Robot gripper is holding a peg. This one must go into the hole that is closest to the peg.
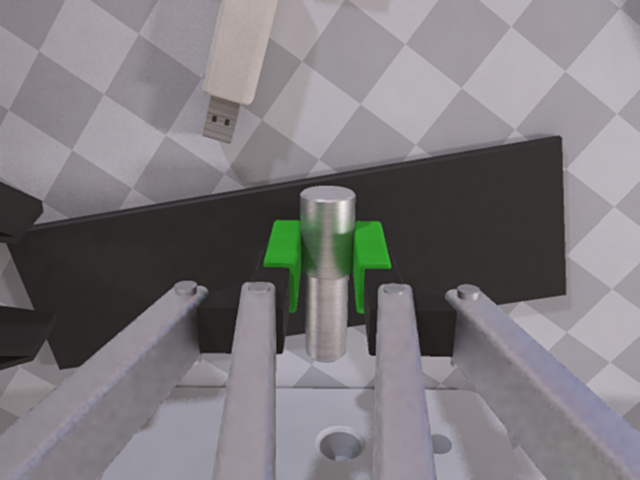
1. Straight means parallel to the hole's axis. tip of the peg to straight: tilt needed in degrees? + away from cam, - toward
+4°
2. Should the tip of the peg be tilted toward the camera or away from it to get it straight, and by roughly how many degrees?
Away from the camera, 4°
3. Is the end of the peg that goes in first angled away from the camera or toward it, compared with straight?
toward
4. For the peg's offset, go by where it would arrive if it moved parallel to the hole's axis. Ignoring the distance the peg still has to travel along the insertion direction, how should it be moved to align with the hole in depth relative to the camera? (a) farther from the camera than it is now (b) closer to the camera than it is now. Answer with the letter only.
b
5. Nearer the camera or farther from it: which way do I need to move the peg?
Nearer the camera.
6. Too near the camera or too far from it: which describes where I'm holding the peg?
Too far from it.
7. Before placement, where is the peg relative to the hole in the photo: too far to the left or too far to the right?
It's too far to the left.
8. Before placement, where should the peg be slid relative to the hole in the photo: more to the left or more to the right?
It should be slid more to the right.
